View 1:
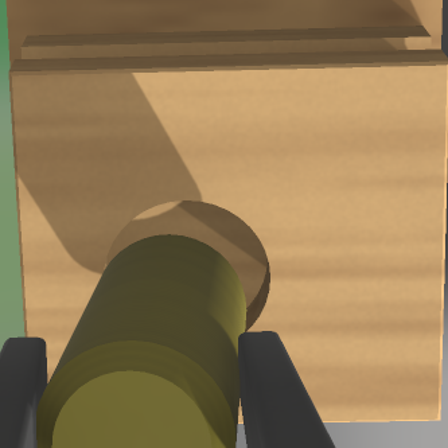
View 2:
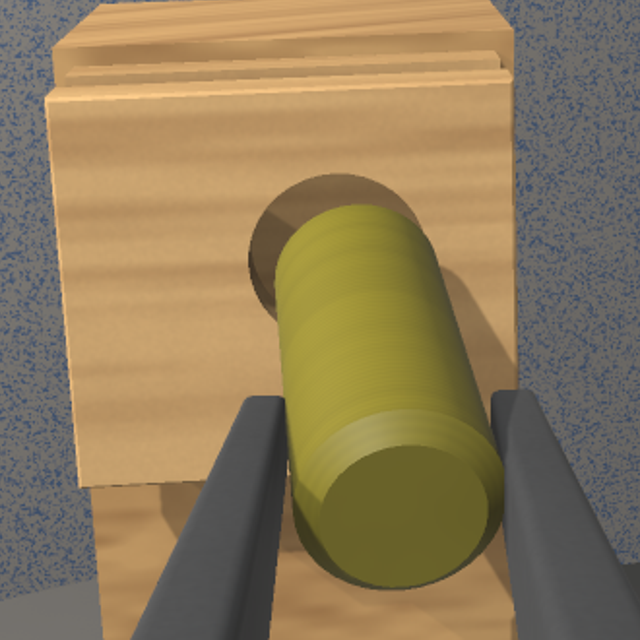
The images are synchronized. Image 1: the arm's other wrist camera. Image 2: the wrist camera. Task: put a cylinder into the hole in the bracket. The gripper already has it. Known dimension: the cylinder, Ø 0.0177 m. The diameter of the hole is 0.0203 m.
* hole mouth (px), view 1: x=187, y=278
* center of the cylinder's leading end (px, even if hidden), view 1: x=171, y=304
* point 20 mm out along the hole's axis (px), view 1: x=187, y=354
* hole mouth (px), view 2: x=338, y=260
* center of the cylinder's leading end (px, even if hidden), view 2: x=355, y=271
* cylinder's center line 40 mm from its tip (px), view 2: x=399, y=492
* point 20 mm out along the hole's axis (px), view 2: x=340, y=323
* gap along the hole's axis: 5.9 mm
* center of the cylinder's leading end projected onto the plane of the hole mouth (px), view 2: x=354, y=254
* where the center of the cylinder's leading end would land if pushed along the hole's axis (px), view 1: x=171, y=283
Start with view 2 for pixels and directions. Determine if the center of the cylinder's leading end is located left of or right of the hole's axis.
right
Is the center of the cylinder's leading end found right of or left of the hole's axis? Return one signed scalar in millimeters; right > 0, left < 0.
+1.9
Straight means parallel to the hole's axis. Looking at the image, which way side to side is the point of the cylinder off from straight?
Left
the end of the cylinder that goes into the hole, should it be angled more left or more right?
right
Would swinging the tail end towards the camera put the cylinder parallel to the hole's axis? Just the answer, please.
yes
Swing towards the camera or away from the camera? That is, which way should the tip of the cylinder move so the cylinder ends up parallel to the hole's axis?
away
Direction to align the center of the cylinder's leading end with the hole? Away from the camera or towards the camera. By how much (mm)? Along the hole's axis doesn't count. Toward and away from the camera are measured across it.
away, 0.6 mm
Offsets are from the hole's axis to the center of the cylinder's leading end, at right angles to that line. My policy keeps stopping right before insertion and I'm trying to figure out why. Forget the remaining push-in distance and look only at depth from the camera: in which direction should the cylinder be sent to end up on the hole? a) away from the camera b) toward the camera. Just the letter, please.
a
